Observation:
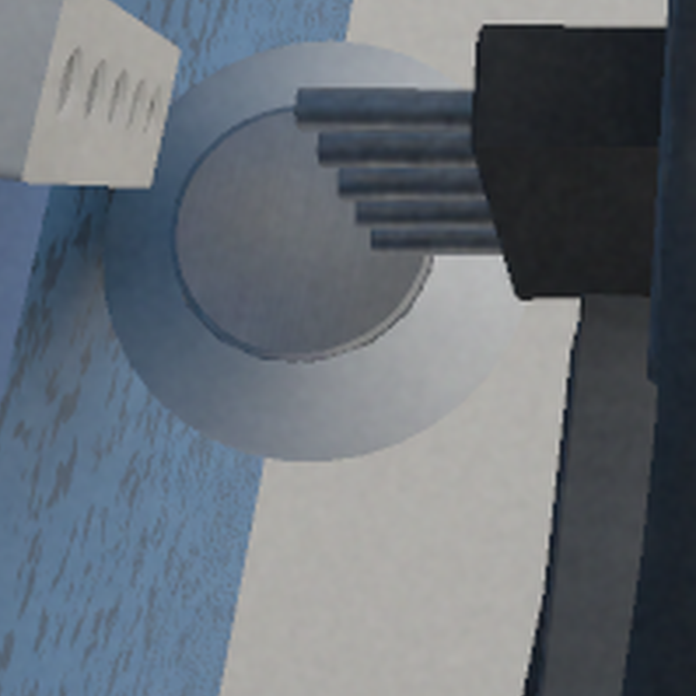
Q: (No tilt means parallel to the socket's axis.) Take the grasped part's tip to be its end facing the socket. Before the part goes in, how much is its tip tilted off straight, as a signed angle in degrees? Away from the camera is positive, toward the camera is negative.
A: +10°

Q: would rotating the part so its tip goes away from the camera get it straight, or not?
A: no

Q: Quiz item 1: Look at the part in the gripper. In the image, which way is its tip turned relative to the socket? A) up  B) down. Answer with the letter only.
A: B

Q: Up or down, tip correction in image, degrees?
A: Up 9°

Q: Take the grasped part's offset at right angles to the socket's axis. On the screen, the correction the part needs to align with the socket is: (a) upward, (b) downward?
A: (a) upward

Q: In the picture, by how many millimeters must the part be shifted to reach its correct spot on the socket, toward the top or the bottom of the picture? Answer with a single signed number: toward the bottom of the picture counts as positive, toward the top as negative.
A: -2.3 mm

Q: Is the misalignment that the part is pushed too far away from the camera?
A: Yes
